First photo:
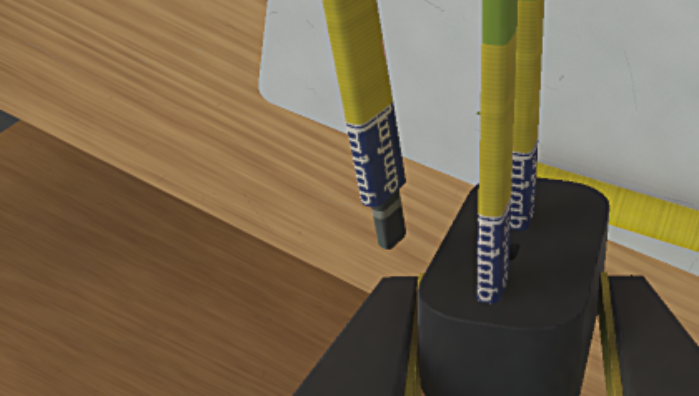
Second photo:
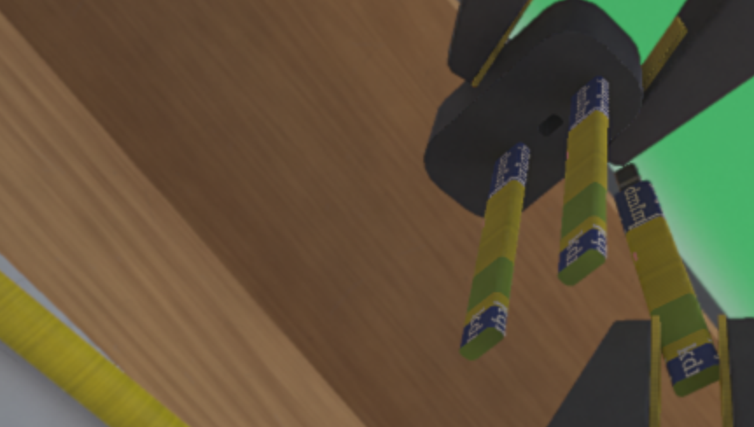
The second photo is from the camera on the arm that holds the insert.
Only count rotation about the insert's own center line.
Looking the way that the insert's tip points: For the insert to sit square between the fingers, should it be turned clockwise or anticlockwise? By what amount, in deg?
Clockwise, 21 deg

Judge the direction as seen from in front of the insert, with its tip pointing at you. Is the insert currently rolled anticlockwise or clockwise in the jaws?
Clockwise

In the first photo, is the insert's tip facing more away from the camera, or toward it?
Away

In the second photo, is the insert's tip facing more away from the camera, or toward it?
Away

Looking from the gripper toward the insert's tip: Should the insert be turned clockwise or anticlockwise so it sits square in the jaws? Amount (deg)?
Clockwise, 21 deg
